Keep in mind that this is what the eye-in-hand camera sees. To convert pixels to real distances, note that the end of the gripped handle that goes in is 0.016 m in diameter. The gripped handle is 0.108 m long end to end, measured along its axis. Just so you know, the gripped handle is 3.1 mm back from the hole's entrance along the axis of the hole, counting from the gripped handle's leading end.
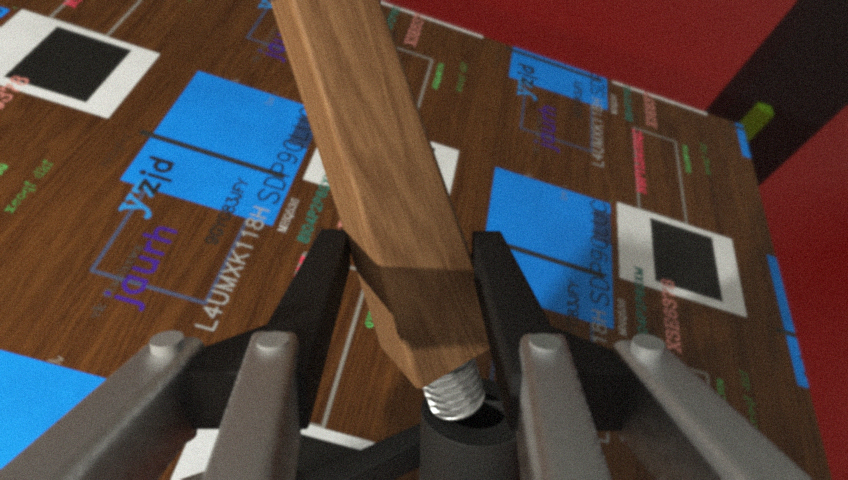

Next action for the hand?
Swing the gripped handle's back end 16° right and 9° away from the camera, pivoting on its leading end. Shift the gripped handle 5.1 mm right and 0.8 mm away from the camera. Then guide it straight in.
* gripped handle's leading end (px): [457, 399]
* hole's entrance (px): [476, 408]
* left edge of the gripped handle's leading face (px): [432, 403]
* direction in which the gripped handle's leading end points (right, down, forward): [0.27, 0.85, 0.45]
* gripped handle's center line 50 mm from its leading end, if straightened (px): [465, 227]
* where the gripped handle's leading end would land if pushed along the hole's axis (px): [457, 409]
